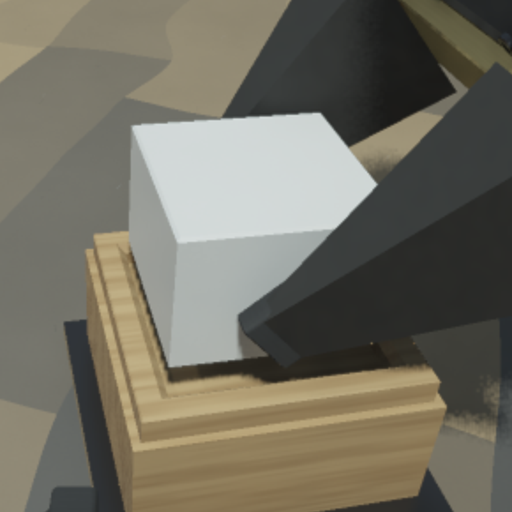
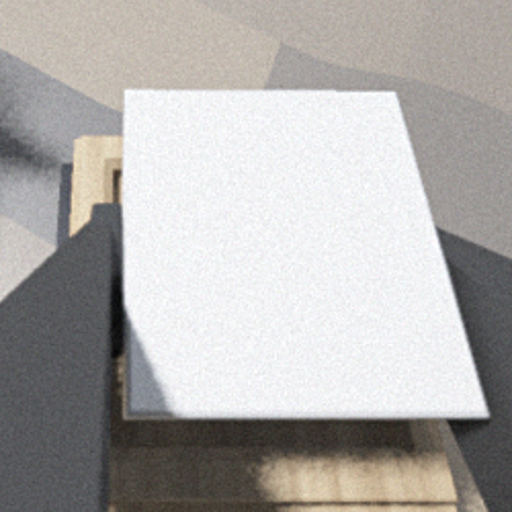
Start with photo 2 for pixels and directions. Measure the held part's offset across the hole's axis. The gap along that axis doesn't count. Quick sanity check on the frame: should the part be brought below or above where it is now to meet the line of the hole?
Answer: Below
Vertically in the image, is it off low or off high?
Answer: High
